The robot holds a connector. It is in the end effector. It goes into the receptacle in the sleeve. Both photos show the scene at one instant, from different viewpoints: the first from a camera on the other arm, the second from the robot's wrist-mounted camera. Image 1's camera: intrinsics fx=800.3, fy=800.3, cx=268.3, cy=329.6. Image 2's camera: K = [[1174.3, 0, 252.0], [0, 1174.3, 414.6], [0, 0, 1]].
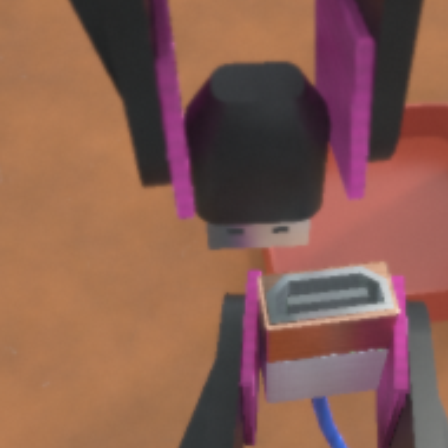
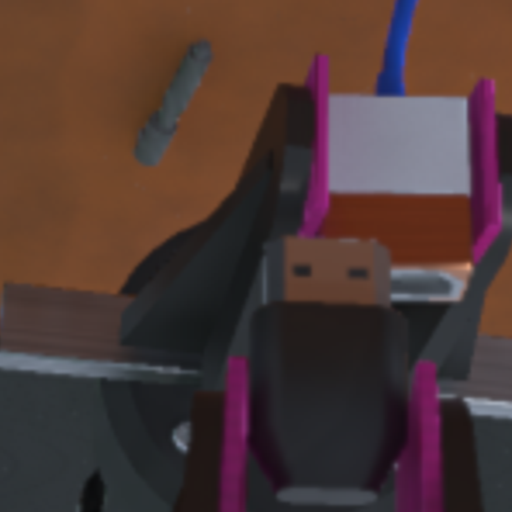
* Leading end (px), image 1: (257, 235)
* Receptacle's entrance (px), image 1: (328, 293)
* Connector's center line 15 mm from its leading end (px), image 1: (257, 165)
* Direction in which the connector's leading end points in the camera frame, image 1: [-0.01, 0.48, 0.88]
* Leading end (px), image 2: (327, 246)
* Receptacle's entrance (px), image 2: (392, 284)
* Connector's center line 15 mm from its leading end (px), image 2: (327, 370)
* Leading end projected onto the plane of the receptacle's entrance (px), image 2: (327, 239)
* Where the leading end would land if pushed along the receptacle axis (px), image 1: (257, 239)

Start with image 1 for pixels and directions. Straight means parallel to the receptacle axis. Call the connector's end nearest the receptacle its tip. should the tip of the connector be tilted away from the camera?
no

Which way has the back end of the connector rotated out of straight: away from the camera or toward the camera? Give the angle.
Toward the camera, 1.5°

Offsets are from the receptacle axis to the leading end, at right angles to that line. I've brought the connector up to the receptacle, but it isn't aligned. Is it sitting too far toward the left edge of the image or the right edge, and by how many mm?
The left edge, 10 mm

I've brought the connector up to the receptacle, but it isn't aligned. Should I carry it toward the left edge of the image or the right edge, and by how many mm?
The right edge, 10 mm

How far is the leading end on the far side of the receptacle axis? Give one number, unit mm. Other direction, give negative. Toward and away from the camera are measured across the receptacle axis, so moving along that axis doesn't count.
+9

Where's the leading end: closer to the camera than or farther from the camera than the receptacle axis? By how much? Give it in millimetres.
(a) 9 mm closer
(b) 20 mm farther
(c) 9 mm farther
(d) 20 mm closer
c
